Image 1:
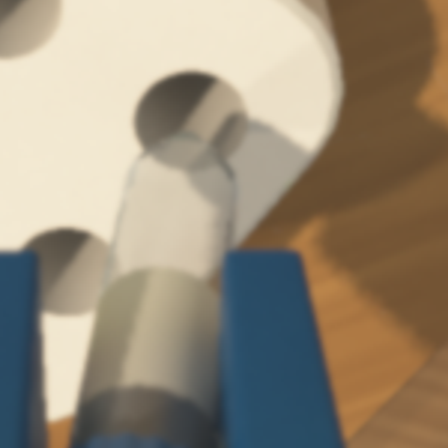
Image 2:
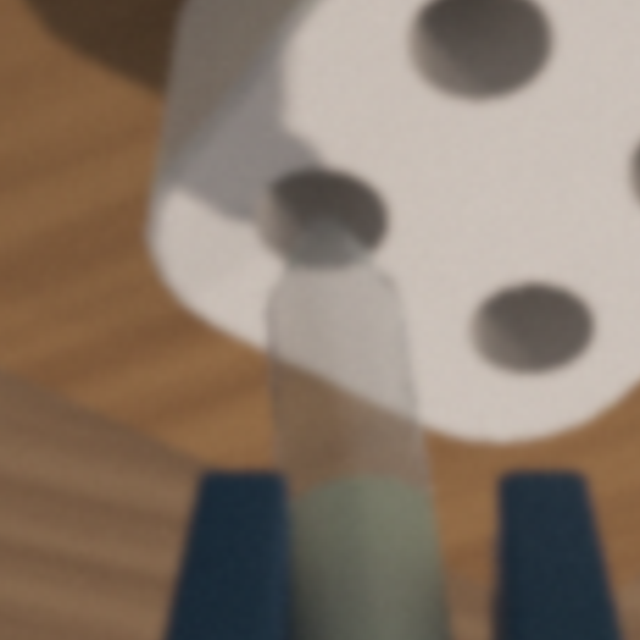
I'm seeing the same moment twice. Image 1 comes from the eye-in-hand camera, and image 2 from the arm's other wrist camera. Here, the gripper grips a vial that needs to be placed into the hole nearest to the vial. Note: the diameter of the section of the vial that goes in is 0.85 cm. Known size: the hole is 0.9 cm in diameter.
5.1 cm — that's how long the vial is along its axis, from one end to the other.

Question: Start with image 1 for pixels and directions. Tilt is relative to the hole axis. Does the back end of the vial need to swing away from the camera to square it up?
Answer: Yes
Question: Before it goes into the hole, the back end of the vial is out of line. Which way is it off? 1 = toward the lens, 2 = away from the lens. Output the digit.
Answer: 1
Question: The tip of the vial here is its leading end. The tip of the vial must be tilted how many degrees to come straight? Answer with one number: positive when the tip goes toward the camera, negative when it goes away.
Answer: +2°
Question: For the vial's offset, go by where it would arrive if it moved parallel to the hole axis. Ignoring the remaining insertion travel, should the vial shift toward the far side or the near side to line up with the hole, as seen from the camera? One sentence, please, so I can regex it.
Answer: It should shift toward the near side.
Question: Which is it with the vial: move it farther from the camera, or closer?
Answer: Move it closer to the camera, 0.8 mm.
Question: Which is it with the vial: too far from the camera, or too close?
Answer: Too far from the camera, 0.8 mm.
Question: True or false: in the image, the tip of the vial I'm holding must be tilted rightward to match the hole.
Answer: False
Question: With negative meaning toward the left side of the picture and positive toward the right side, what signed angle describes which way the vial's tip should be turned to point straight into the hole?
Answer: -6°
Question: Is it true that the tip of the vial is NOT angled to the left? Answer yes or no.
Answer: yes
